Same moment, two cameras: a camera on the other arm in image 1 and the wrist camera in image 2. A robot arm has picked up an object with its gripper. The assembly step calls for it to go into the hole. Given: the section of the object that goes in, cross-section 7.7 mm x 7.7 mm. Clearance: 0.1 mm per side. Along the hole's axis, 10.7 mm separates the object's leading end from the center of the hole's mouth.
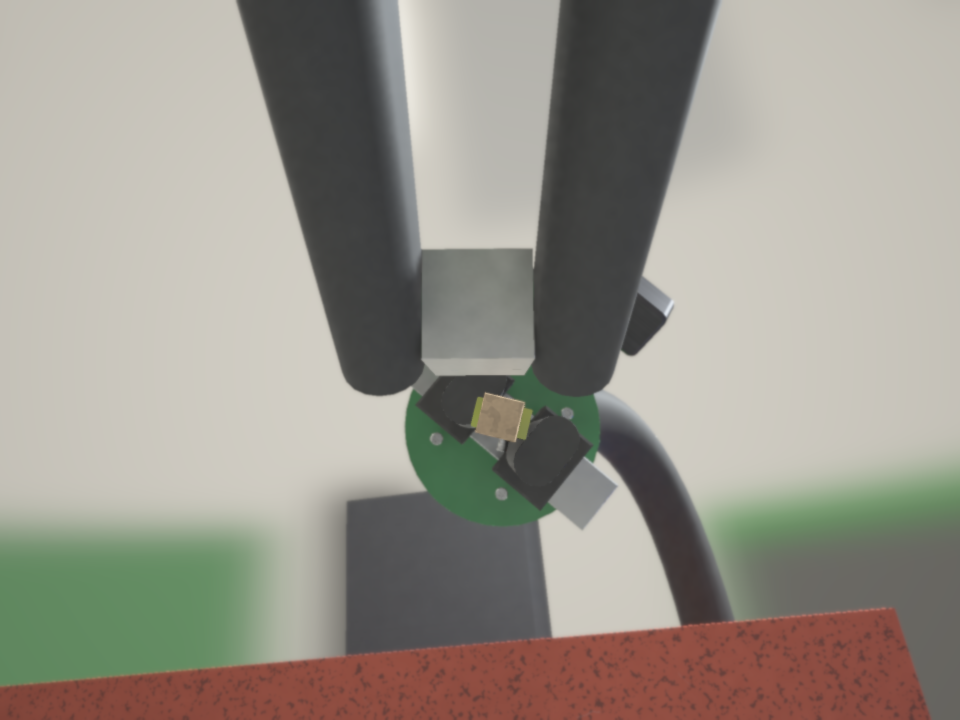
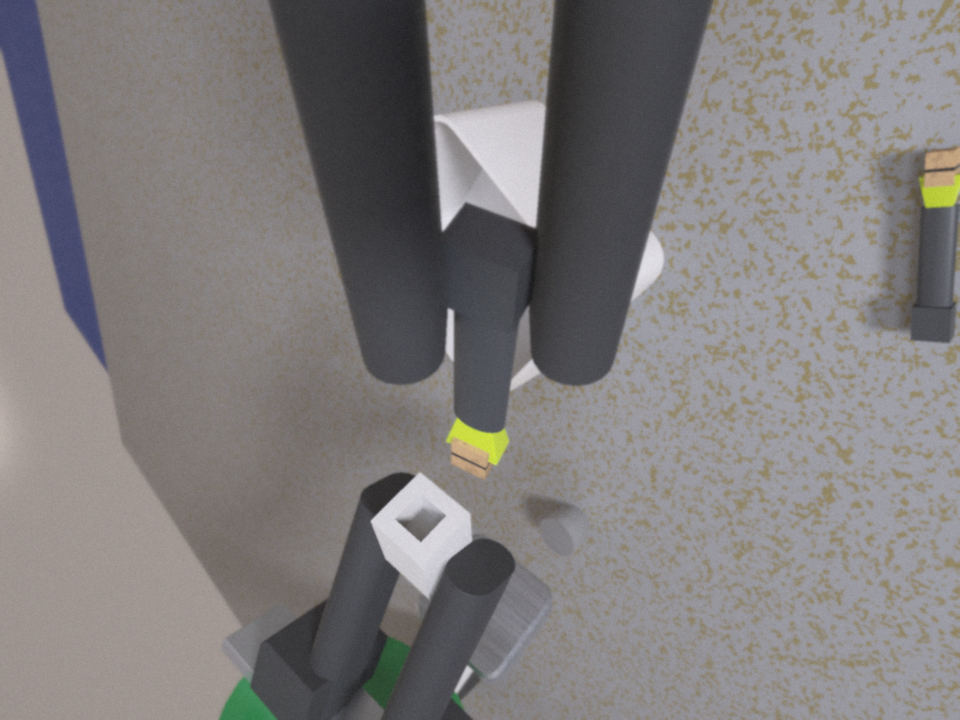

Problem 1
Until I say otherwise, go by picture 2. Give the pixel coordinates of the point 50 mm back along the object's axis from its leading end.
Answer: (486, 307)
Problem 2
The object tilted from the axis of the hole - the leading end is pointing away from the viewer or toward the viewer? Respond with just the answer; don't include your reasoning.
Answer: Away
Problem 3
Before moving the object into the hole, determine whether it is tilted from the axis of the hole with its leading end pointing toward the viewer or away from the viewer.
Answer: Away
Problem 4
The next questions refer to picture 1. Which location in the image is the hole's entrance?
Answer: (479, 331)
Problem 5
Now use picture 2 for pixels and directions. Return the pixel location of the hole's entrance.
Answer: (420, 517)
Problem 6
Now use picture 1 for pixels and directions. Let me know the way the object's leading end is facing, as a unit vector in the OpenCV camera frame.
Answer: [-0.07, -0.11, -0.99]
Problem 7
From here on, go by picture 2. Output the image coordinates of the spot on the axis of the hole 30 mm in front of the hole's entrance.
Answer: (405, 450)
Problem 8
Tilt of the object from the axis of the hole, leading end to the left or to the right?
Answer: Left
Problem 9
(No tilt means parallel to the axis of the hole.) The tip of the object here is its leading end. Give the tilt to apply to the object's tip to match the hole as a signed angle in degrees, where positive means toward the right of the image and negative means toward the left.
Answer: +2°
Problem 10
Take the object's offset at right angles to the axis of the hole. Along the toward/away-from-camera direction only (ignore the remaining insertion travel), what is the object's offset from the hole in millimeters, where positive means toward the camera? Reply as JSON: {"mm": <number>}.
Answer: {"mm": -6.9}
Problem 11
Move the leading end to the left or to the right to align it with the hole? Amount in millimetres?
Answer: Left, 13.4 mm
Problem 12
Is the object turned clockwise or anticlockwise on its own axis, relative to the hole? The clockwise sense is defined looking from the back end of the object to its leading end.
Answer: Anticlockwise
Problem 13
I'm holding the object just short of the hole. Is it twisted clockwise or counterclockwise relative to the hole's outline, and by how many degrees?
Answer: Counterclockwise, 14 degrees.
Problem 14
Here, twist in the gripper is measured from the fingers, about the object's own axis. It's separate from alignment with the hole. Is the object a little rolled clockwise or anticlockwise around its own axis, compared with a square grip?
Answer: Clockwise
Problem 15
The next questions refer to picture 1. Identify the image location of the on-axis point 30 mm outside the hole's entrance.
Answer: (481, 353)
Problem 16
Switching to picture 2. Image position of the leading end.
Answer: (476, 457)
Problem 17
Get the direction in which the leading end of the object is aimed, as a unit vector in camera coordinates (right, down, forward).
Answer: [-0.03, 0.56, 0.83]
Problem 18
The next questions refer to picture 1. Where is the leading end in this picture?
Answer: (499, 417)
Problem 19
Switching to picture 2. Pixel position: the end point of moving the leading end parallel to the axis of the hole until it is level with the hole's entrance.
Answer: (477, 480)
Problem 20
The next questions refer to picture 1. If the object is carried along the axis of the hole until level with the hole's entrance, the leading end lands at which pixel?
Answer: (501, 415)
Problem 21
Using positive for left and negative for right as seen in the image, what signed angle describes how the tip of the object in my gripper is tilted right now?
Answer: 4°
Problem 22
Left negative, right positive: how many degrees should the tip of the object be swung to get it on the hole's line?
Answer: 4°
